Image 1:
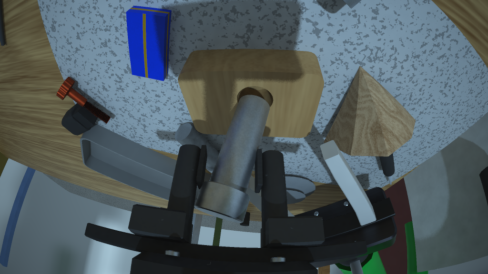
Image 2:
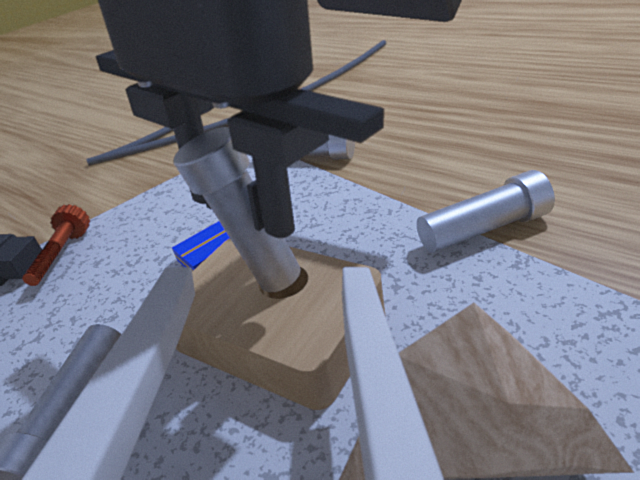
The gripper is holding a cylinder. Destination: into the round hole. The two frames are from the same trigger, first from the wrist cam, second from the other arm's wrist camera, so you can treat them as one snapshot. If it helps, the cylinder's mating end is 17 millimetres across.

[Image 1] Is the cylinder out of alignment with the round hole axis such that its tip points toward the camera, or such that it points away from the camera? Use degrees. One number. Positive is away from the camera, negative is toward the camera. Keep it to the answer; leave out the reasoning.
-7
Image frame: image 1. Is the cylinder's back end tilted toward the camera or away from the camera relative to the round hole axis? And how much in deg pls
Away, 7°
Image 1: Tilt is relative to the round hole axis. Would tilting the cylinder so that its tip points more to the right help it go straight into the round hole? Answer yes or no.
no
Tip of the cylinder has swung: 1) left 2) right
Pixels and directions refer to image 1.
2
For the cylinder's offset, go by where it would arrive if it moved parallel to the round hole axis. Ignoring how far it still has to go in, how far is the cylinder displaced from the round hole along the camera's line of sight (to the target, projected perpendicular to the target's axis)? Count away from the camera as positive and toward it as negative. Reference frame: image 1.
+1 mm
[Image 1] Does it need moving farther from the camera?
No.
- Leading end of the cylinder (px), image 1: [254, 105]
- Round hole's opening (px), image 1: [254, 99]
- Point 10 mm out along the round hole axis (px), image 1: [253, 113]
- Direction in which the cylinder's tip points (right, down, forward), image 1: [0.28, -0.85, 0.45]
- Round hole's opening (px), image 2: [283, 281]
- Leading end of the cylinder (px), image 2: [280, 276]
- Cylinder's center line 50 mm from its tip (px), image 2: [217, 169]
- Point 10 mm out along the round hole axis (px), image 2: [278, 261]
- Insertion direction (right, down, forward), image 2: [0.16, 0.79, 0.59]
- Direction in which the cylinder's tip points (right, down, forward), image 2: [0.37, 0.75, 0.55]
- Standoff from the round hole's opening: 3 mm
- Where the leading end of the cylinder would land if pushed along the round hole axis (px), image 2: [281, 282]
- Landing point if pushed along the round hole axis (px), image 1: [254, 101]
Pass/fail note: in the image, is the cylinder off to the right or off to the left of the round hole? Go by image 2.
Off to the left
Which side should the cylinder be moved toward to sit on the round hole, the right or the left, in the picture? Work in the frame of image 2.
right
